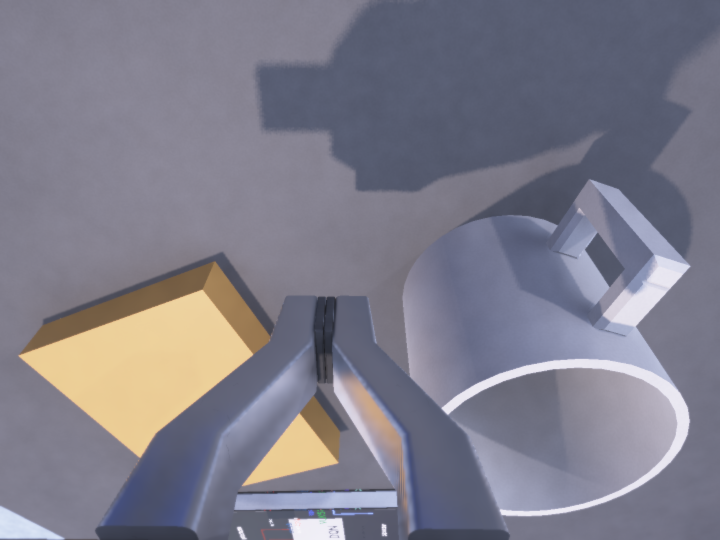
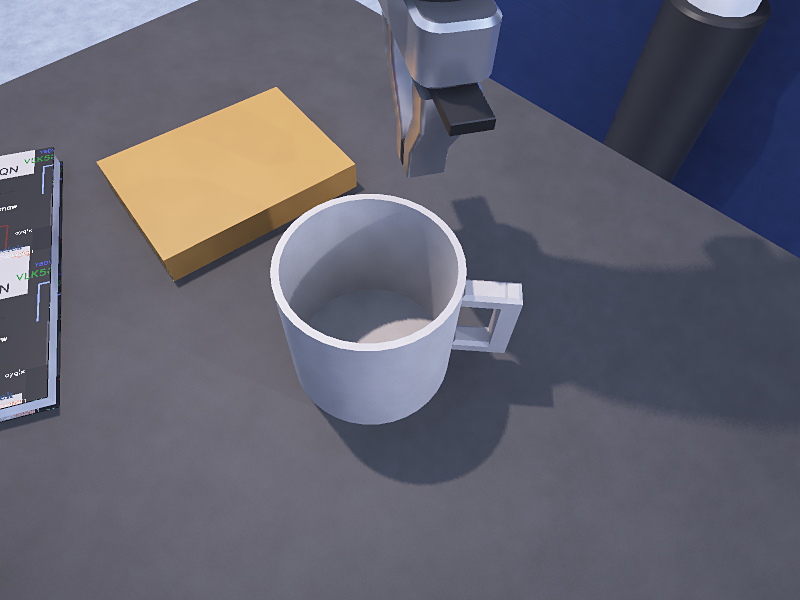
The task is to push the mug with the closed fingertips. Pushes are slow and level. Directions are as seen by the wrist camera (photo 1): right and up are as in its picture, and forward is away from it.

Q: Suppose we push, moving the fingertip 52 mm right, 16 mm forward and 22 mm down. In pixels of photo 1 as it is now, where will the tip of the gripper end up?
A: [487, 385]

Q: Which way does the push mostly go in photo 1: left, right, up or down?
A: right

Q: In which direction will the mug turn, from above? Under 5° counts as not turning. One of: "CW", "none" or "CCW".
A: none
